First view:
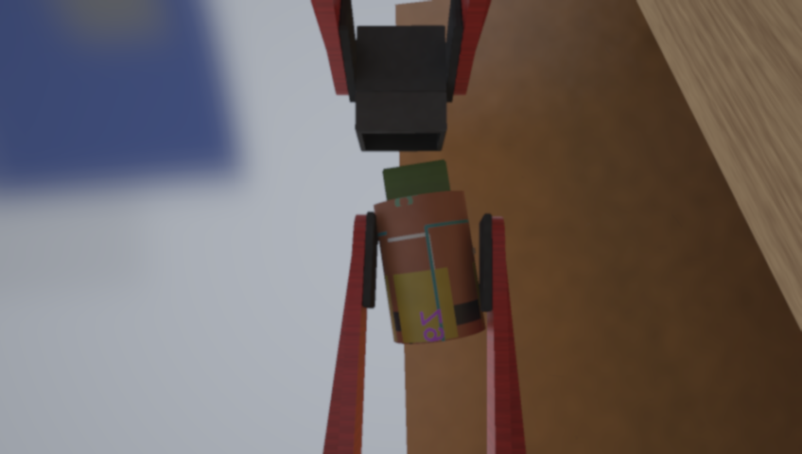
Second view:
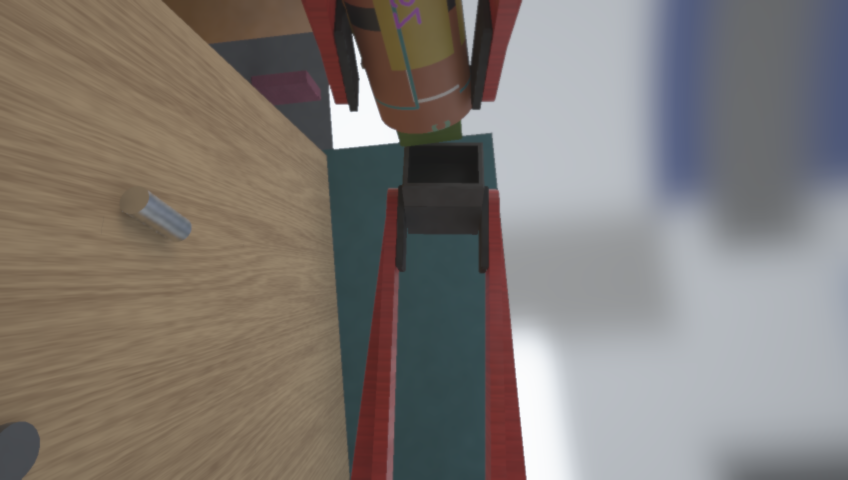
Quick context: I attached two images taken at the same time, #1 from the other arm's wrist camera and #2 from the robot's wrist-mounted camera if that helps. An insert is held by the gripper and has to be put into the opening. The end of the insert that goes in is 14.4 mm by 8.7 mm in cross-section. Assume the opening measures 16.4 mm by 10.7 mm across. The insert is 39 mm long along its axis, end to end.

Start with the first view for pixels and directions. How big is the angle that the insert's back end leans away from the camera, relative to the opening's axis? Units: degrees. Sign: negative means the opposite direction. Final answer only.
7

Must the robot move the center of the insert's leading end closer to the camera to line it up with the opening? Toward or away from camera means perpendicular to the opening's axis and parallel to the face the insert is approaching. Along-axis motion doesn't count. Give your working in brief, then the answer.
The first view: tip at (413, 167), opening at (401, 142)
The second view: tip at (431, 130), opening at (443, 163)
Let g be the gap along the axis, d the offset away from the first view's camera, and s the offset to the right in the first view
s ≈ 2.8 mm
In the first view it looks 5.7 mm out along the axis: 0.94 g + 0.35 d - 0.01 s = 5.7
In the second view it looks 7.7 mm out along the axis: 0.58 g + 0.82 d - 0.01 s = 7.7
Solving: g = 3.5 mm, d = 6.9 mm
=> yes

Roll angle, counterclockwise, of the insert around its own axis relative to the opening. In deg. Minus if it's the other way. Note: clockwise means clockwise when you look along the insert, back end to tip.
2

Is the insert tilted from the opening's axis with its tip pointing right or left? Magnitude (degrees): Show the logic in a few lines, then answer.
Tip at (413, 167)
30 mm back along its center line: (433, 295)
If it were straight, that would be at (414, 297)
The difference has a component of 19.7 px right
At about 4.44 px/mm, that's 19.7 / 4.44 = 4.4 mm
Its back end leans asin(4.4 / 30) = 8° that way, so its tip points left
=> left, 8 degrees

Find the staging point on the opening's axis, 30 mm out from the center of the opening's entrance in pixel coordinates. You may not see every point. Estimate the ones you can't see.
(401, 280)

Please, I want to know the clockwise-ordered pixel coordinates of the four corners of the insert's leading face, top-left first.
(383, 168), (443, 159), (441, 165), (385, 174)

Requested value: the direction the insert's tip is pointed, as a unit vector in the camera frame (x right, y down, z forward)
[-0.15, -0.99, 0.04]

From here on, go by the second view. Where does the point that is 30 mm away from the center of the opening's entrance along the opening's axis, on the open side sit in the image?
(444, 66)

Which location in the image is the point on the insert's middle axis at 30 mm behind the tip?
(405, 11)

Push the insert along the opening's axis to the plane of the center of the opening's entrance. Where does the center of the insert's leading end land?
(431, 139)

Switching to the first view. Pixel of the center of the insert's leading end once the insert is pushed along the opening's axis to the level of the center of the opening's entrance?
(413, 152)
